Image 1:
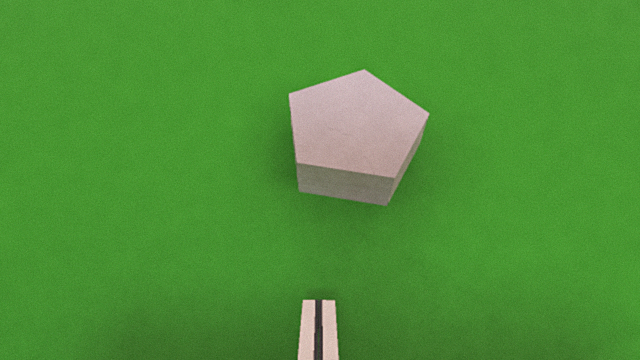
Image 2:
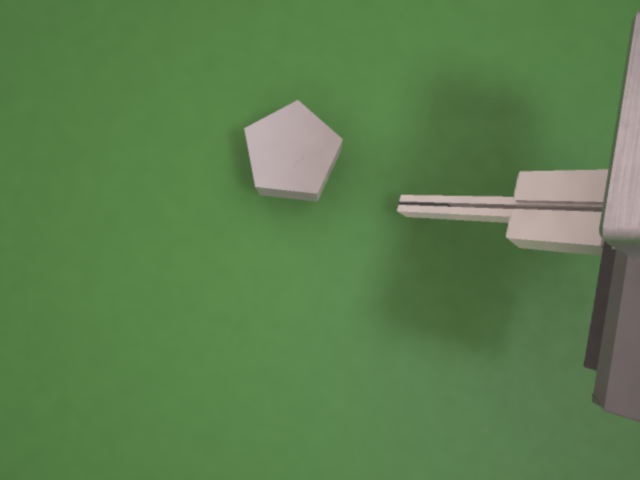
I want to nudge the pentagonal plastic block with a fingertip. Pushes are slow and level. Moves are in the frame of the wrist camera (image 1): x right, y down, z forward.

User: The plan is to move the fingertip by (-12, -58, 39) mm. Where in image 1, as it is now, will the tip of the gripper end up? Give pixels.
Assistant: (289, 136)

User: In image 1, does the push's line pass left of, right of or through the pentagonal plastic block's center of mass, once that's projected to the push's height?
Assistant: Left of it

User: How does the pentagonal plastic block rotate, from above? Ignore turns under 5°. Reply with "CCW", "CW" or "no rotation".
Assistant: CW
